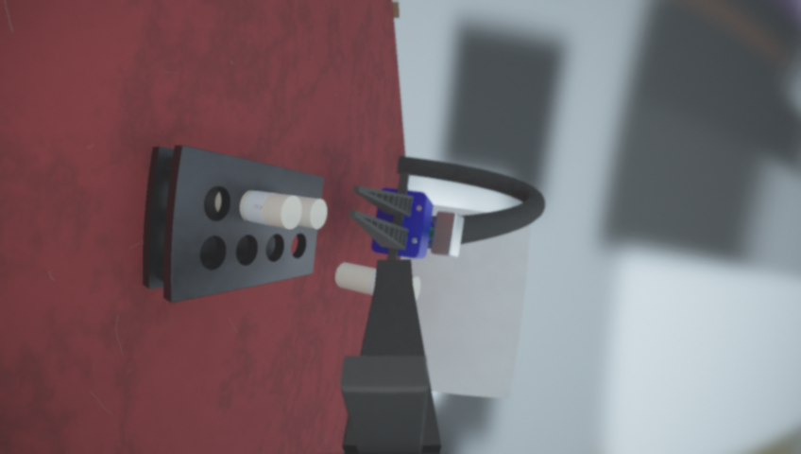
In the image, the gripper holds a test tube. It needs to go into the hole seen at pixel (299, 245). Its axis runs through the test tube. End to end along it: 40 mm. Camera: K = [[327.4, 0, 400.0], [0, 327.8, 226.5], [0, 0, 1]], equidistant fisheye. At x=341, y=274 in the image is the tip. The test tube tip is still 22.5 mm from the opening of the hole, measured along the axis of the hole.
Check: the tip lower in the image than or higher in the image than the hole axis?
Lower

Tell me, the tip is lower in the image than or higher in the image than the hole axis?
Lower

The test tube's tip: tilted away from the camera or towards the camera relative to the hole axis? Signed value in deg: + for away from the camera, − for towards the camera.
7

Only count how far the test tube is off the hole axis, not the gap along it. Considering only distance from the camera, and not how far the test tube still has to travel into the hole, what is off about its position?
It is too far from the camera

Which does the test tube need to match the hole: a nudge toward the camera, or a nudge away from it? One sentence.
It needs a nudge toward the camera.

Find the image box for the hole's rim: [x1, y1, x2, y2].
[290, 233, 306, 258]

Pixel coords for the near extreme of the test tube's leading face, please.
x=335, y=273

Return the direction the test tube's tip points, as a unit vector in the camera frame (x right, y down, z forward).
[-0.89, -0.11, 0.43]

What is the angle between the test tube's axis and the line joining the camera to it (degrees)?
56 degrees

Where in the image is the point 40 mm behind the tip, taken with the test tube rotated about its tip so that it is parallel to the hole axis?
x=417, y=291

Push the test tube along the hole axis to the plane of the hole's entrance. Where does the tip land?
x=305, y=265
